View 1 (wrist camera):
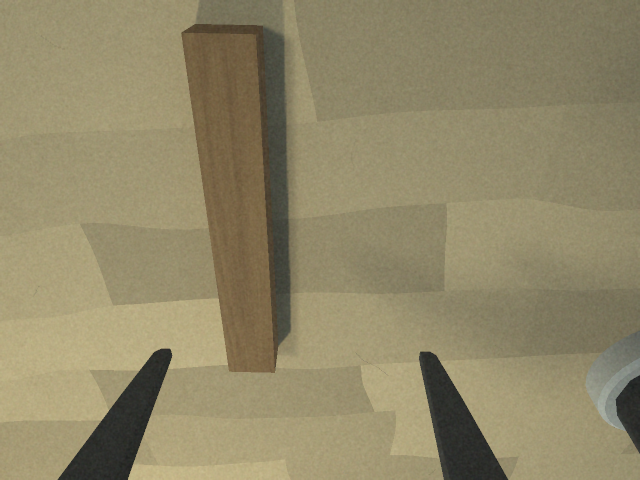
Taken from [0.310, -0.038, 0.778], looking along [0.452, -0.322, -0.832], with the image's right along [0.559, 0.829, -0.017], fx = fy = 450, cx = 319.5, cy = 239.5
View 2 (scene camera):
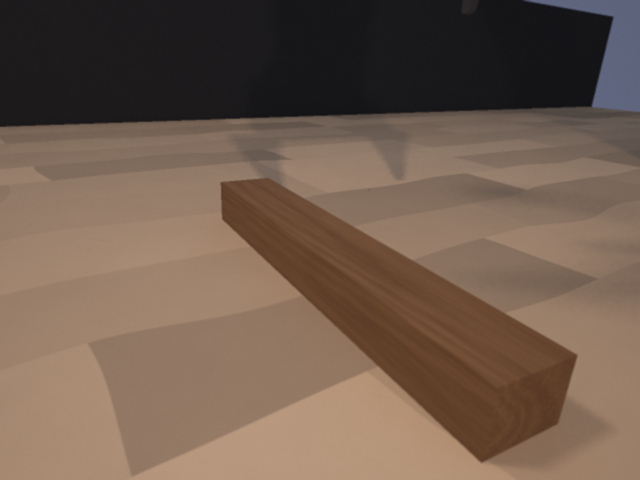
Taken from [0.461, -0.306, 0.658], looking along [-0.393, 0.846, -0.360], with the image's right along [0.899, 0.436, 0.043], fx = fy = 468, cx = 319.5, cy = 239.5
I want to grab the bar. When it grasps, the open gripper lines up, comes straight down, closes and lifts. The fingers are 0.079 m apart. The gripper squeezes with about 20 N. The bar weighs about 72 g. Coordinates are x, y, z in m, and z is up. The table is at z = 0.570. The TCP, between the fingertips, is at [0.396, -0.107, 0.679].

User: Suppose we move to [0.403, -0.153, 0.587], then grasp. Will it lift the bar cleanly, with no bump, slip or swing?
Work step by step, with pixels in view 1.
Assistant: Open fingertips: [168, 260] and [318, 261]
Their height above the table: 0.017 m
Way in: clear.
The fingers overlap it by 0.005 m from their tips.
Width at the pads: 0.028 m
Once gripped, the pads press on it head-on.
Weight: about 72 g
Center of mass: [242, 231], 0.015 m horizontally from the middle of where it's gripped
The pads can hold that.
Answer: Yes.
